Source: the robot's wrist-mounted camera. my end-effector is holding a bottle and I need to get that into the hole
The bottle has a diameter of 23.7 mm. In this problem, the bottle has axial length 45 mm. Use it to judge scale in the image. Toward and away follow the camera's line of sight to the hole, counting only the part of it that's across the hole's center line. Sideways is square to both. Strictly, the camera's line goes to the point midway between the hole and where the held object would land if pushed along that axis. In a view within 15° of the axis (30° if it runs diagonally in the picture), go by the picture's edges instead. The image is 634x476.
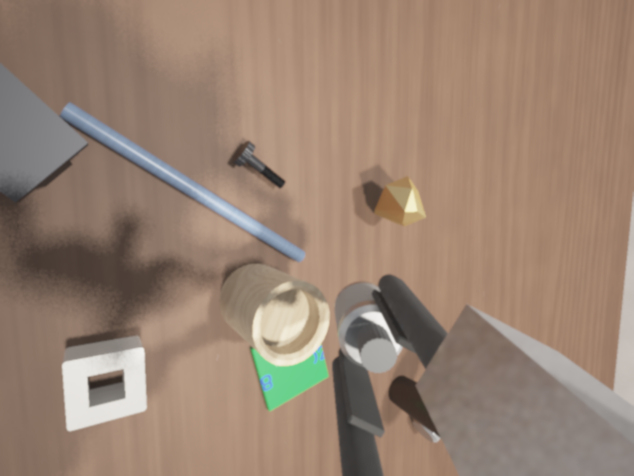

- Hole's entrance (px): (293, 323)
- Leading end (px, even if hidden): (360, 305)
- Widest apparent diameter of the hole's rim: 69 px
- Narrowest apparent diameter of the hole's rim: 56 px
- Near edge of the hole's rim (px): (266, 310)
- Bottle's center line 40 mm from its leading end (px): (376, 348)
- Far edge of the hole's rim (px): (317, 334)
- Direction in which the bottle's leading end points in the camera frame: [-0.01, -0.17, 0.99]
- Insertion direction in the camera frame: [-0.52, -0.10, 0.85]
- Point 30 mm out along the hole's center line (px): (328, 345)
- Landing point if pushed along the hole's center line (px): (330, 293)
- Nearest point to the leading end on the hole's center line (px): (321, 340)
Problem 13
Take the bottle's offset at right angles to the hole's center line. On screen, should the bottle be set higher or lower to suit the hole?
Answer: lower
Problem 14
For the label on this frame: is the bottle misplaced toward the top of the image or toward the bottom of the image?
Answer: Top
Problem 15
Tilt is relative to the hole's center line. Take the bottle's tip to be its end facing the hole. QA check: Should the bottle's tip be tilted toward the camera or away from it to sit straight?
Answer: The tip should be tilted 26° toward the camera.
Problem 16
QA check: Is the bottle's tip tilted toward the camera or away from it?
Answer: The tip is tilted 26° away from the camera.
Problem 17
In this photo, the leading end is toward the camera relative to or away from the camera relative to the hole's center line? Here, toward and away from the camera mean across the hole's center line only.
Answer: Away
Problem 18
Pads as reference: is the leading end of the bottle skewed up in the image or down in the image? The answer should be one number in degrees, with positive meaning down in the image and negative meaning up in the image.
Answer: 0
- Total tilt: 31°
